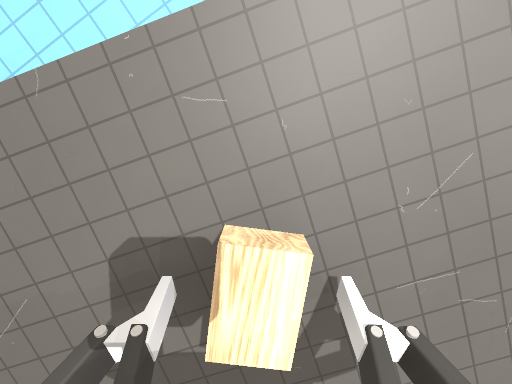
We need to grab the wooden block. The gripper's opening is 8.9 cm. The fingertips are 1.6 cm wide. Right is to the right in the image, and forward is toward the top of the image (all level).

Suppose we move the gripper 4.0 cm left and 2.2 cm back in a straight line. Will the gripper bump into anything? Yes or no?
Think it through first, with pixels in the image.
Path of the gripper's tip: [256, 286] to [184, 321]
Height above the table: 0.8 cm to 0.8 cm
After 2.7 cm, a finger hits the wooden block at [296, 298].
Answer: Yes
